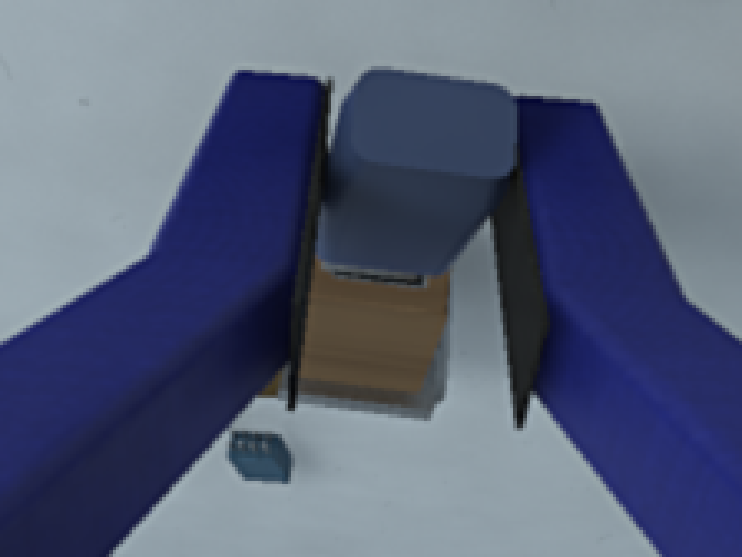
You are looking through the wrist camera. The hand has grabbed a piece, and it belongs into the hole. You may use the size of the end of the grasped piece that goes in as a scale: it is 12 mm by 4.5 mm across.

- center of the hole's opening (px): (380, 264)
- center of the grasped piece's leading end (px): (370, 257)
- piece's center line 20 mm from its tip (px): (396, 204)
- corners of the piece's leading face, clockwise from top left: (324, 235), (418, 246), (416, 280), (321, 269)
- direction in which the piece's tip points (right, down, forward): [-0.16, 0.43, 0.89]
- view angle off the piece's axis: 18.4°
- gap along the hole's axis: 7.8 mm
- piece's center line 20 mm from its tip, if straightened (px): (385, 176)
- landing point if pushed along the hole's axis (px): (365, 284)
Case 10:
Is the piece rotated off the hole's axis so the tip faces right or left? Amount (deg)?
4.9° left
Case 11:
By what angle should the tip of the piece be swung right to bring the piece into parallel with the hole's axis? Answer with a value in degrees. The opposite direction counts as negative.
4.9
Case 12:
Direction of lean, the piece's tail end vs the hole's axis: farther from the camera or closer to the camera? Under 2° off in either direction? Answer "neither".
closer
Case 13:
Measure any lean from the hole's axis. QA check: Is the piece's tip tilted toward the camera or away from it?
The tip is tilted 8.6° away from the camera.
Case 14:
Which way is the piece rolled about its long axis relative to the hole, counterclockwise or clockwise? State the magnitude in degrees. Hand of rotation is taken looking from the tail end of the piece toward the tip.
2.7° counterclockwise
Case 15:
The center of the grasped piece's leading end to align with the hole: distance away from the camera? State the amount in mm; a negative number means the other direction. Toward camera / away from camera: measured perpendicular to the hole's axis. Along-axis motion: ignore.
3.3
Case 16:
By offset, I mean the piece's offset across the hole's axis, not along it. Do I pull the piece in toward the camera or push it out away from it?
Push it out away from the camera, 3.3 mm.
